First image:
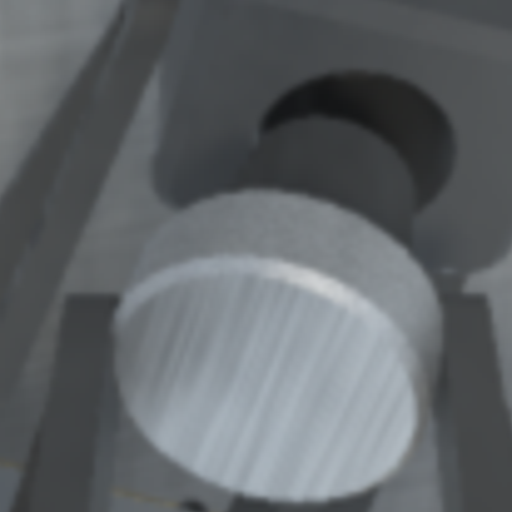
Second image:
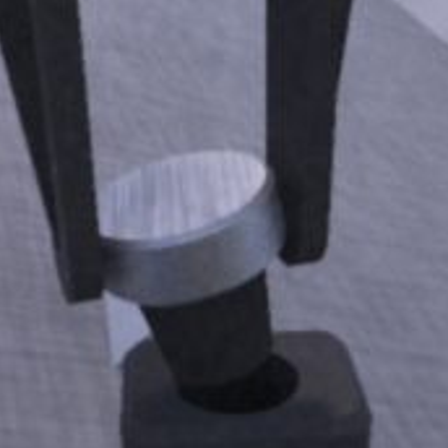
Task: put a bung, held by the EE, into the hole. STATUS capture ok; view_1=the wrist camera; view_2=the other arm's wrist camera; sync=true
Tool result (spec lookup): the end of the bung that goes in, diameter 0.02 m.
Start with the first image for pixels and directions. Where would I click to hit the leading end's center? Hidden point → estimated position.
(329, 188)
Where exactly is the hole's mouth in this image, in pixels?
(353, 153)
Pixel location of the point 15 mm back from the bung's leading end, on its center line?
(295, 291)
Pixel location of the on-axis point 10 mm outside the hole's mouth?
(357, 219)
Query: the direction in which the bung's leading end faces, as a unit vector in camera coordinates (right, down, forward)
[0.22, -0.55, 0.81]
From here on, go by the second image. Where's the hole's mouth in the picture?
(236, 378)
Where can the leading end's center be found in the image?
(220, 352)
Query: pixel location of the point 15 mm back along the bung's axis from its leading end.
(197, 270)
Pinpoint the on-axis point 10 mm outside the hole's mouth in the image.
(235, 323)
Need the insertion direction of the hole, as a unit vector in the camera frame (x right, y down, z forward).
[0.01, 0.85, 0.52]
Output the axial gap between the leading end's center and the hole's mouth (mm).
5.4 mm
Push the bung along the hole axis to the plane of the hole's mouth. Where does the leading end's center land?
(221, 381)
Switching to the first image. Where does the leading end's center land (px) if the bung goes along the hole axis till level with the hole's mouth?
(328, 153)
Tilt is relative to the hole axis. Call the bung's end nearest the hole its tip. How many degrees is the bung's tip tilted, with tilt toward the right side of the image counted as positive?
13°
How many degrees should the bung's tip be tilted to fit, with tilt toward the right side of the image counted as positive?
-13°
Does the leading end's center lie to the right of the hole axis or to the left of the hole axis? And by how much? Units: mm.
left, 2.5 mm
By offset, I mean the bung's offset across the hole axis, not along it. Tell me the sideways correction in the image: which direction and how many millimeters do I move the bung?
Right, 2.5 mm
